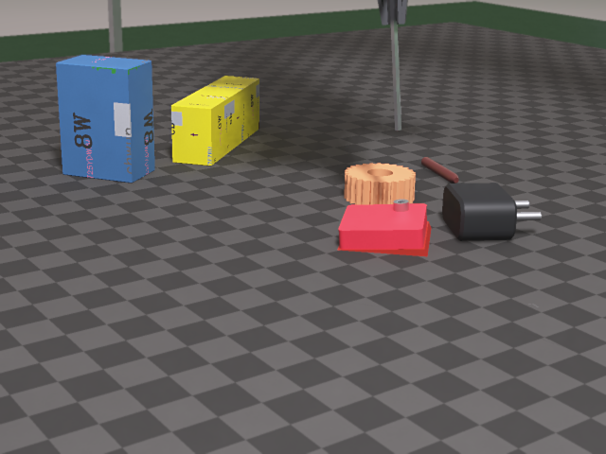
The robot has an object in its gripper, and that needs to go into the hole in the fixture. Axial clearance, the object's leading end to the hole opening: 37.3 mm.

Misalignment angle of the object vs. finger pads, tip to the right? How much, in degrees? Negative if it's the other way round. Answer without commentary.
0
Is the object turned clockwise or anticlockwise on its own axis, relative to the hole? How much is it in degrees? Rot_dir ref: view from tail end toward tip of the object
Hard to tell from this view: probably between 33° clockwise and 30° anticlockwise. I'd look again from closer, or from another side.
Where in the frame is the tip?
x=398, y=130
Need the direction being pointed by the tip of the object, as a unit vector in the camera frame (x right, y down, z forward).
[0.07, 0.95, 0.32]
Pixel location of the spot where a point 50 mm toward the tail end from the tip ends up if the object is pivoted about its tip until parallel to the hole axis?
x=394, y=29
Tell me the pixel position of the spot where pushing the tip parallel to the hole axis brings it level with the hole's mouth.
x=401, y=201
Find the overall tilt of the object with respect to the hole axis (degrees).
0°
